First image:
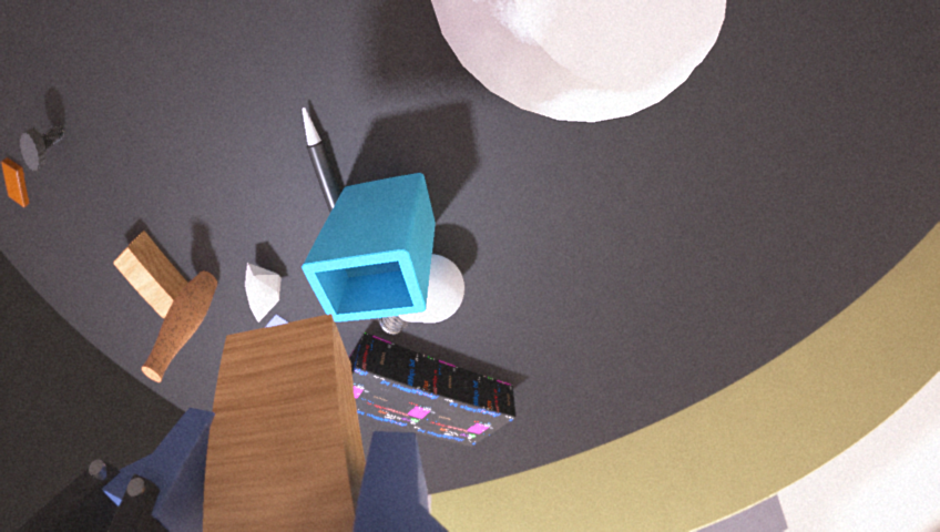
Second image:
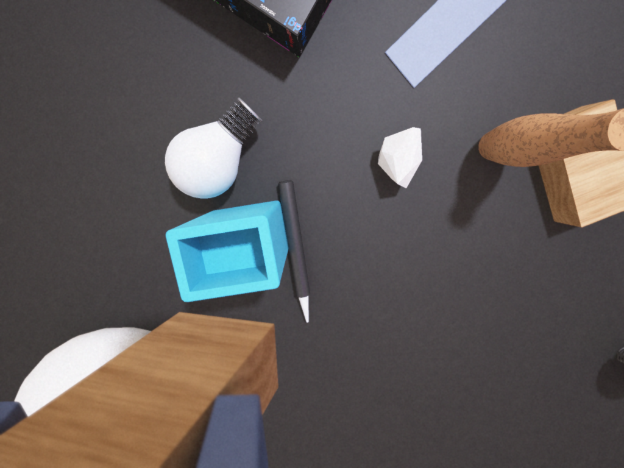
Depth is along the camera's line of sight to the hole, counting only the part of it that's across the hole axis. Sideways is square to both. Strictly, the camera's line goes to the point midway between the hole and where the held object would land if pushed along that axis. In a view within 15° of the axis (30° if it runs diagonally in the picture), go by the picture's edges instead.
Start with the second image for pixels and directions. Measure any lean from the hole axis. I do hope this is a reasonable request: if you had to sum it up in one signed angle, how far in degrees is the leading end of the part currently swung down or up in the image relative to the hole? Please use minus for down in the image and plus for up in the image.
+3°

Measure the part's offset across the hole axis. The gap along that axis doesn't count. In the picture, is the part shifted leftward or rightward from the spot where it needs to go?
It's shifted rightward.

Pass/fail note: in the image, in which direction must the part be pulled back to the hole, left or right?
Left

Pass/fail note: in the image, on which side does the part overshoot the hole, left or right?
Right

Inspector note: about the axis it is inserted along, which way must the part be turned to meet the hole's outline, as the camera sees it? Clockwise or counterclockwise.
counterclockwise

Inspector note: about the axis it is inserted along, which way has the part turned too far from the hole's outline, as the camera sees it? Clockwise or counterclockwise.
clockwise

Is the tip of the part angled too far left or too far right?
Too far right

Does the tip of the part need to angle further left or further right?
Further left

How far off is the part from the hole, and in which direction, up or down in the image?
15.7 mm down

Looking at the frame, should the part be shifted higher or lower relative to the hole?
Higher
